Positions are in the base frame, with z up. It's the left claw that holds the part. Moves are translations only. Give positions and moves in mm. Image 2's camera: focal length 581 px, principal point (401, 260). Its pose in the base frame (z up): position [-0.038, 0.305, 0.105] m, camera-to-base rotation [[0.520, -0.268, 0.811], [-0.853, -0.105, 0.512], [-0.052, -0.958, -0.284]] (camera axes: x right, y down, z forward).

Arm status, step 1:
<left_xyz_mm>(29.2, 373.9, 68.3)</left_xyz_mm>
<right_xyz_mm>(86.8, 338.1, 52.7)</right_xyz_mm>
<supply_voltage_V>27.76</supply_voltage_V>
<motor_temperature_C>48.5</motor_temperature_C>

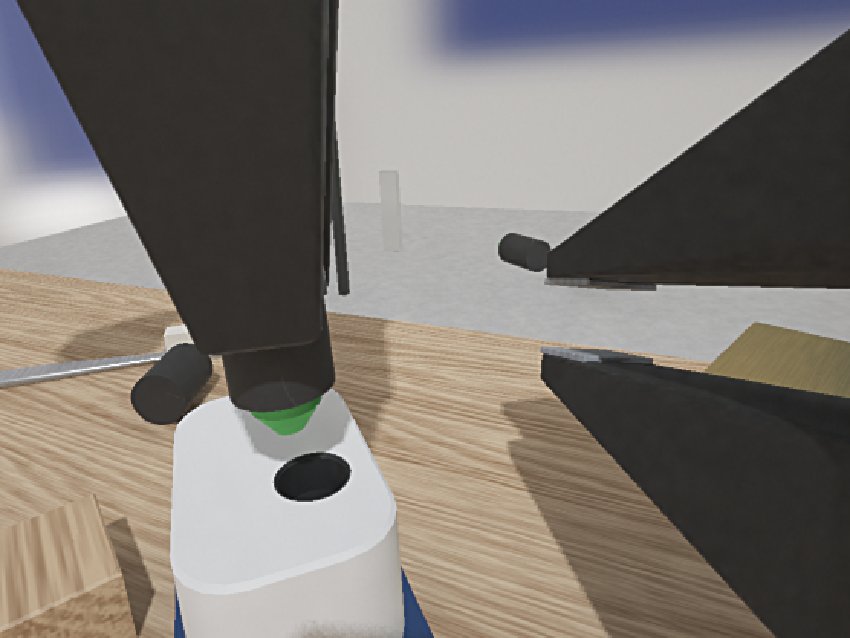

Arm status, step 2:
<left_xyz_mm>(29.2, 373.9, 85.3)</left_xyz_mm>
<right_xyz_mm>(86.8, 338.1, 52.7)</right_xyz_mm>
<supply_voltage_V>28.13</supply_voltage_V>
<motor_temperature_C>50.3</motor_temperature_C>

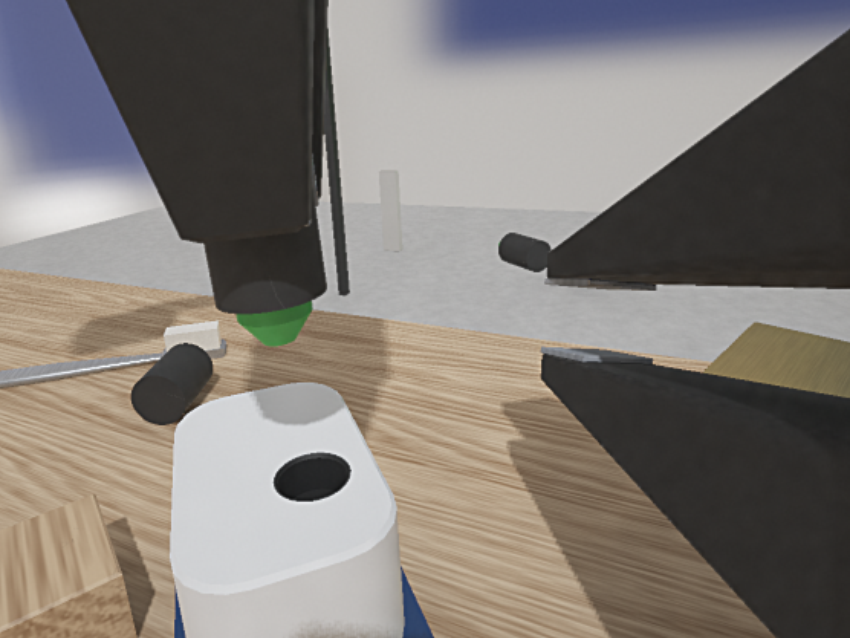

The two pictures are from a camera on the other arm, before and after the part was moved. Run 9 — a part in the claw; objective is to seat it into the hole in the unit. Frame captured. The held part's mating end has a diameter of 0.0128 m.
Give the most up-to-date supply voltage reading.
28.13 V

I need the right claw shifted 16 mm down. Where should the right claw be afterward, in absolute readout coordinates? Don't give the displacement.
(86.8, 338.1, 36.7)
